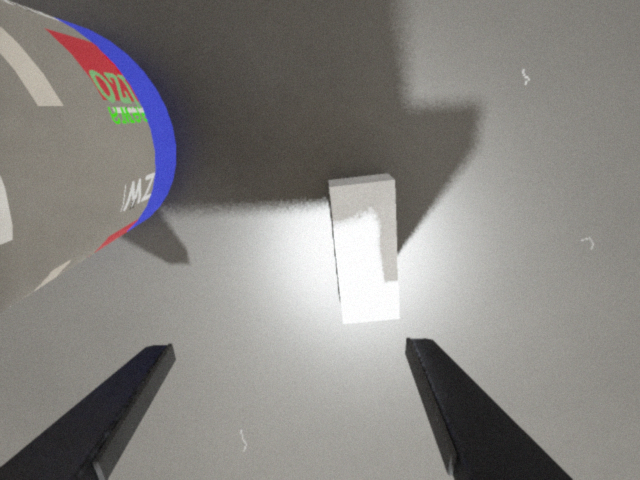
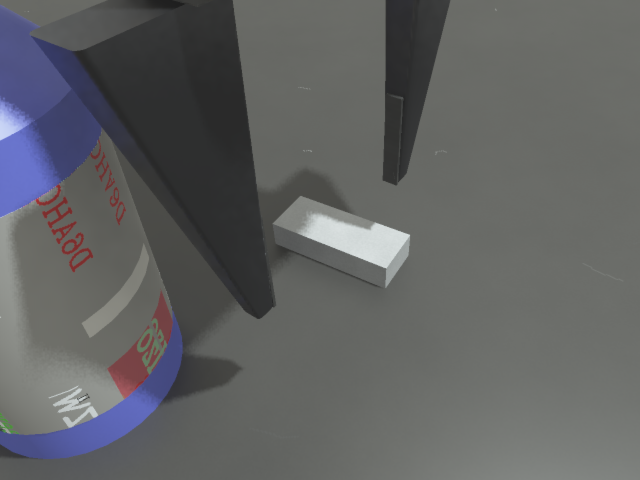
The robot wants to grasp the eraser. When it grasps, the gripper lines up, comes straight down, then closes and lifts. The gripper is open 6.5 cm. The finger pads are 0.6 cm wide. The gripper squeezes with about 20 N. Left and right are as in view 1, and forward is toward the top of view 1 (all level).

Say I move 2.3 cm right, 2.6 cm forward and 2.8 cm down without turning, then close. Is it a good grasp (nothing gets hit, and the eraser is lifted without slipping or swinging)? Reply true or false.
true

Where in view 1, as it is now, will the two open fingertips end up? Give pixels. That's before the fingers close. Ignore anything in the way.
(265, 230) and (461, 225)

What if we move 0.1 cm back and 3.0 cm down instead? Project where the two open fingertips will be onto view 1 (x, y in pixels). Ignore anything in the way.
(208, 299) and (386, 295)

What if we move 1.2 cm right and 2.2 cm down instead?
(234, 307) and (423, 302)

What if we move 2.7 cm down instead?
(205, 299) and (386, 294)

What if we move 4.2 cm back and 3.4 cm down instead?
(222, 377) and (376, 373)

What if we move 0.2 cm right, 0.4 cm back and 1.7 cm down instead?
(202, 326) and (396, 321)
